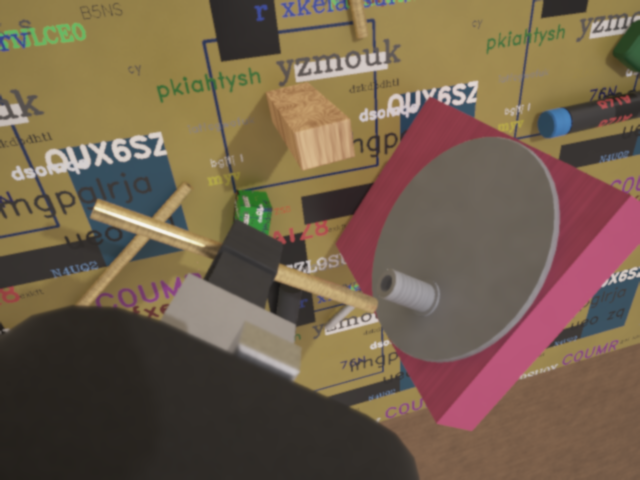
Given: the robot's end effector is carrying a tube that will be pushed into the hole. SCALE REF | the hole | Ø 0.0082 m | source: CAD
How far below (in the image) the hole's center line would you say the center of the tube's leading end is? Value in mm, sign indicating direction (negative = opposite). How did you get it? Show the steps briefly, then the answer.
Tip at [372, 305], hole at [386, 283]
Gap along the axis ≈ 0.1 mm
Pushed straight in, it lands at [373, 305]
Its miss has a component of 25.1 px toward the bottom of the picture
Scale that way ≈ 2.17 px/mm
Offset = 25.1 / 2.17 = 11.6 mm
Answer: 11.6
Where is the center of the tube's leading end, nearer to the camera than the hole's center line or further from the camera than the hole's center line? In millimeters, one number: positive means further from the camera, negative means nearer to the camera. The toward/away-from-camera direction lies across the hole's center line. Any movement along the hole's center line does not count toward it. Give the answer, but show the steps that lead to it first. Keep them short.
Tip at [372, 305], hole at [386, 283]
Gap along the axis ≈ 0.1 mm
Pushed straight in, it lands at [373, 305]
Its miss has a component of 5.1 px further from the camera
Scale that way ≈ 1.29 px/mm
Offset = 5.1 / 1.29 = 4.0 mm
Answer: 4.0
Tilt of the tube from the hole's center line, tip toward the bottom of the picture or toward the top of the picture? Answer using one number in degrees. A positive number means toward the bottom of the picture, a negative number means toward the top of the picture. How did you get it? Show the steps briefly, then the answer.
Tip at [372, 305]
50 mm back along its center line: [279, 272]
If it were straight, that would be at [279, 272]
The difference has a component of 0.0 px toward the bottom of the picture
At about 2.43 px/mm, that's 0.0 / 2.43 = 0.0 mm
Its rear end leans asin(0.0 / 50) = 0° that way
Answer: 0
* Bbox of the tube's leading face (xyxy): [368, 297, 377, 312]
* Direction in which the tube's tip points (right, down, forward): [0.82, 0.34, 0.46]
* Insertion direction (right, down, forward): [0.82, 0.34, 0.46]
